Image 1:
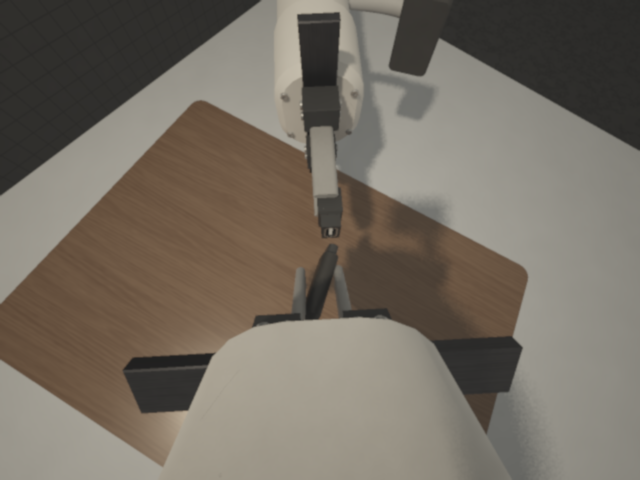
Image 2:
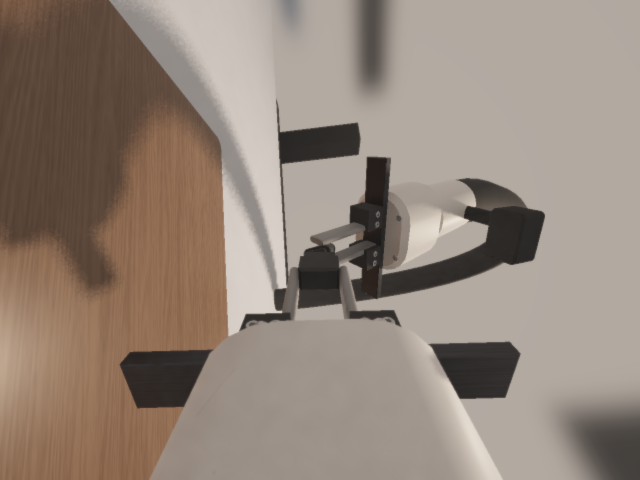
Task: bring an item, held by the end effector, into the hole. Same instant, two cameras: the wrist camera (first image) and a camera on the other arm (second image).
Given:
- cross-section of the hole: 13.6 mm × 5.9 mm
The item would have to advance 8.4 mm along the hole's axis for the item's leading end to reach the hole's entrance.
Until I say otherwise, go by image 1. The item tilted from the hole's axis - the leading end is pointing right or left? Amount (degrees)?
20° right
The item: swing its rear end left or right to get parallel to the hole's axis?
right
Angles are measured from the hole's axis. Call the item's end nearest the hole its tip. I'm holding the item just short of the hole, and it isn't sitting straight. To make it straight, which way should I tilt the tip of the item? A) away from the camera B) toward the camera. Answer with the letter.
B
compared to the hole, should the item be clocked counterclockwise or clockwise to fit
counterclockwise
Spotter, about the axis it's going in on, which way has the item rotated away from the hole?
Clockwise
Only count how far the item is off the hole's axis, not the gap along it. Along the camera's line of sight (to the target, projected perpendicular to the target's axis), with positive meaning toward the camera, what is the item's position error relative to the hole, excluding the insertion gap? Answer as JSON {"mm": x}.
{"mm": -2.8}
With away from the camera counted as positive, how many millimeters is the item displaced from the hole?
2.8 mm
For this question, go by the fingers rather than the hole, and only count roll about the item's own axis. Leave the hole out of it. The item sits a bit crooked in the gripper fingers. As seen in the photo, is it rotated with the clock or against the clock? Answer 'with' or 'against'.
with
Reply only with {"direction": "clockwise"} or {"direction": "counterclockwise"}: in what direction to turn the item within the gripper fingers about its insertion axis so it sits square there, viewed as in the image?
{"direction": "counterclockwise"}
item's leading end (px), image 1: [331, 248]
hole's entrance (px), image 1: [330, 232]
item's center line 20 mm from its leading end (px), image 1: [321, 280]
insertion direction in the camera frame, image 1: [-0.05, -0.94, 0.32]
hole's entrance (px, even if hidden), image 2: [319, 260]
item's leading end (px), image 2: [315, 254]
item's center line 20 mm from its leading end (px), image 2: [320, 251]
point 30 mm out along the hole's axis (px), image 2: [319, 241]
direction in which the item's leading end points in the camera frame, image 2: [-0.15, 0.03, -0.99]
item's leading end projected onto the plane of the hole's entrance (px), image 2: [314, 259]
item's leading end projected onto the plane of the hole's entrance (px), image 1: [330, 234]
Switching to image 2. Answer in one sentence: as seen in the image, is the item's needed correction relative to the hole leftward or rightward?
Its needed correction is rightward.
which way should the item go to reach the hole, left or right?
right
